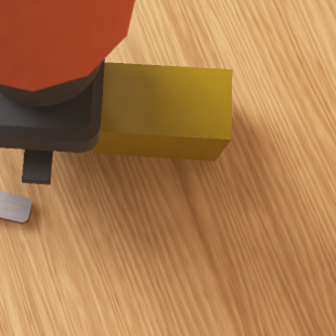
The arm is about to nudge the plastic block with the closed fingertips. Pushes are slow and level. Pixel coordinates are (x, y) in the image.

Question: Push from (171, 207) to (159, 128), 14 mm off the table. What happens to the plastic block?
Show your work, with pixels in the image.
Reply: In the image, it goes mostly up.
The center of mass is at (159, 113). Projected to the push's height, it's at (157, 117).
The push's line passes through the center of mass.
Pushing up, through the center of mass, slides it with almost no turn.
Answer: It slides along with almost no turn.
